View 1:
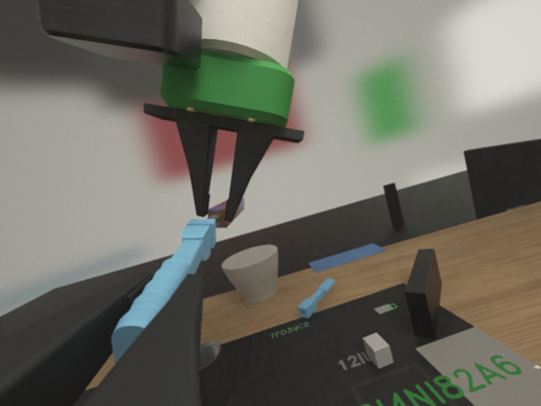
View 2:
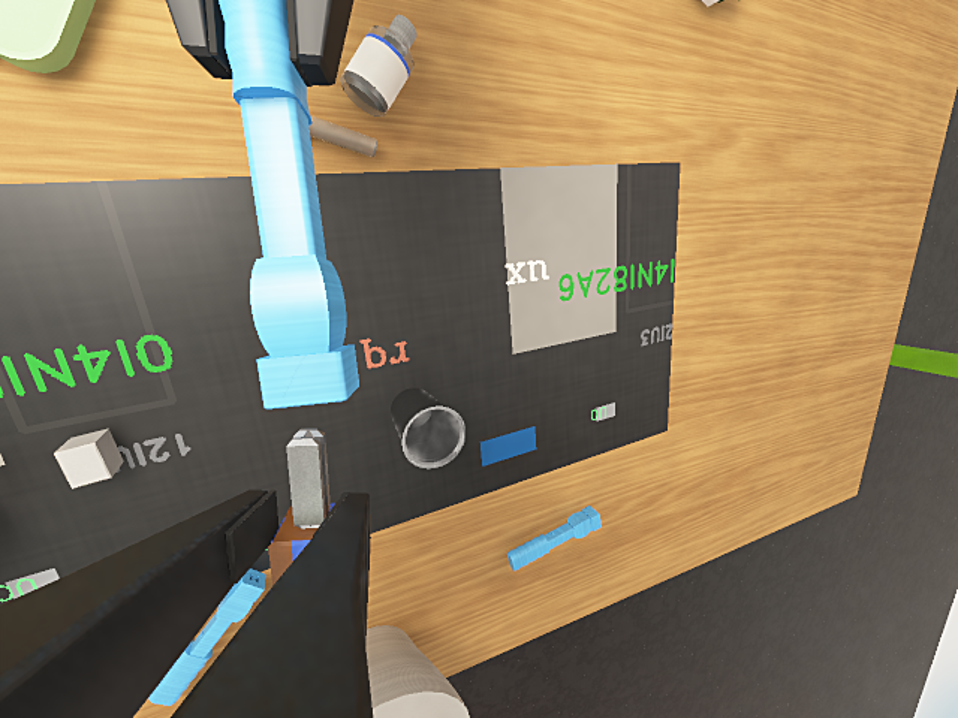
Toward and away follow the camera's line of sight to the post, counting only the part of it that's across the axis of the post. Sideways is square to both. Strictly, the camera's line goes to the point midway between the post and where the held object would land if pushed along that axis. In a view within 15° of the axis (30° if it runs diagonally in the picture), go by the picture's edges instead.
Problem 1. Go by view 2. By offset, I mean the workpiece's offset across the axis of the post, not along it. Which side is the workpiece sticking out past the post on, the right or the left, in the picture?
right

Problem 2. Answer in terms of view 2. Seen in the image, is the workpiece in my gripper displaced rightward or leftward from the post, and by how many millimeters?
Rightward, 2.4 mm

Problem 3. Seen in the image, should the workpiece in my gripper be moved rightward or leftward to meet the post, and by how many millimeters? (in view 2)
Leftward, 2.4 mm

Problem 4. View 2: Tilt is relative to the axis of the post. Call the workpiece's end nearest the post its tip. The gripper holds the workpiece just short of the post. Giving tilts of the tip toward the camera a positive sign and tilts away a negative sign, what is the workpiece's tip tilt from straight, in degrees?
+8°

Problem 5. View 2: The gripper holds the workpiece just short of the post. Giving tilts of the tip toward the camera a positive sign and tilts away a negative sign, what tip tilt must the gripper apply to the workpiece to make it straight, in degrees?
-8°

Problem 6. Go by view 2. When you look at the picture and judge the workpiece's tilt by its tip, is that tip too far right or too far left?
The tip is too far right.

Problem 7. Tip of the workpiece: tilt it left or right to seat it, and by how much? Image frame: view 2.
Left by 3°

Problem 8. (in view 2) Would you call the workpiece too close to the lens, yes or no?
No

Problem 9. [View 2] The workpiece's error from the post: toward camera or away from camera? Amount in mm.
Away from camera, 2.0 mm.

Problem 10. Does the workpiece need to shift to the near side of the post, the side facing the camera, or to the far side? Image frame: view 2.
near
